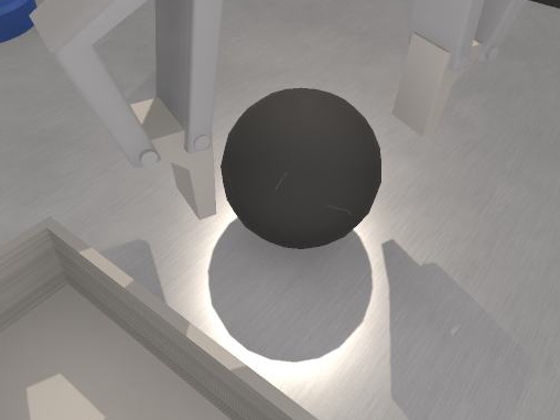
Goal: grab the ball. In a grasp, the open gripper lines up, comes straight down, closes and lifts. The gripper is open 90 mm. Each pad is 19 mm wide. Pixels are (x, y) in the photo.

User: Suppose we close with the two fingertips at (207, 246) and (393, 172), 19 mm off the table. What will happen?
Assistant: It's held firmly, and lifts cleanly.
